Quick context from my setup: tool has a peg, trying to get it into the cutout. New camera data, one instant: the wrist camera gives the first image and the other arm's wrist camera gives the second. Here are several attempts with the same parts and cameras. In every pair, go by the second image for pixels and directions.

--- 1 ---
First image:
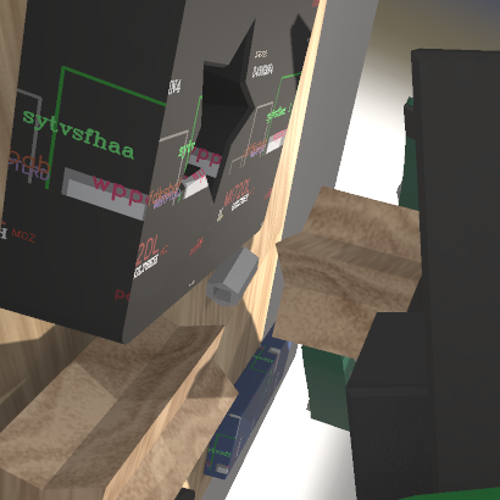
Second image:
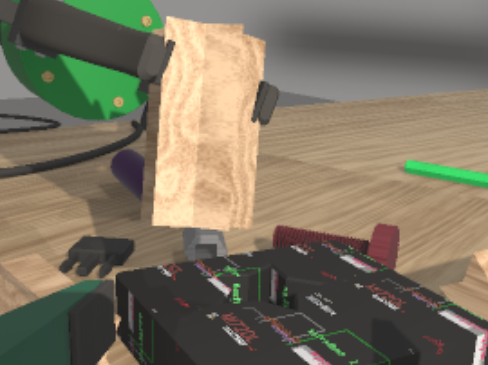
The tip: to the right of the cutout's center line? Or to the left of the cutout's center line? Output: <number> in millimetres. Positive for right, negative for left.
-24.6
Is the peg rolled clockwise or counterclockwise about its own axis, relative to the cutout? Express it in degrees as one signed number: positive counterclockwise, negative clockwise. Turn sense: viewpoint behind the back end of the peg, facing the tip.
7
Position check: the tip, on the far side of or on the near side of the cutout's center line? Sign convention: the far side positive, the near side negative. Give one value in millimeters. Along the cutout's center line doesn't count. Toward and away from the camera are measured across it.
-10.4
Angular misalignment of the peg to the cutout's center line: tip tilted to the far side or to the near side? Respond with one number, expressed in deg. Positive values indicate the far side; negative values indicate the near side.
-15

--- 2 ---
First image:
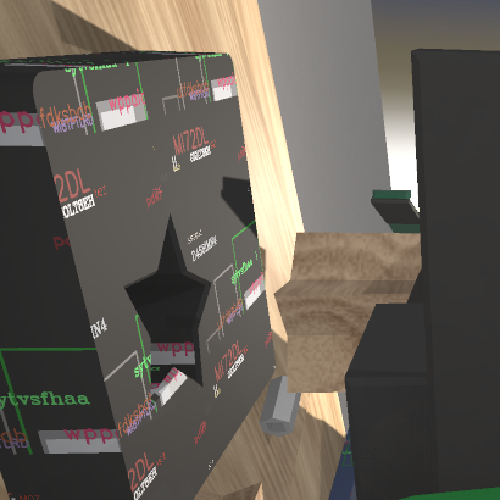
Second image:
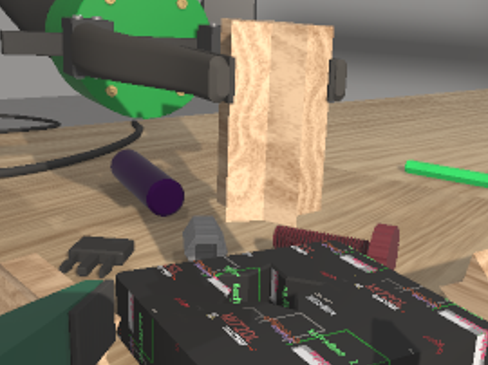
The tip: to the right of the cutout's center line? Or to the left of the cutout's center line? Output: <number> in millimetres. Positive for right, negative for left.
-0.5
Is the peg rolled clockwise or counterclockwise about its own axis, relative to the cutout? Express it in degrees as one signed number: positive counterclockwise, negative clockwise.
0
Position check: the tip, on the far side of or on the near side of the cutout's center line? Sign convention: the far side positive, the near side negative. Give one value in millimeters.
0.8
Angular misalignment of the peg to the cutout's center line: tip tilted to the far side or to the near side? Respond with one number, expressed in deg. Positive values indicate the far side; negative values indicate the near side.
0
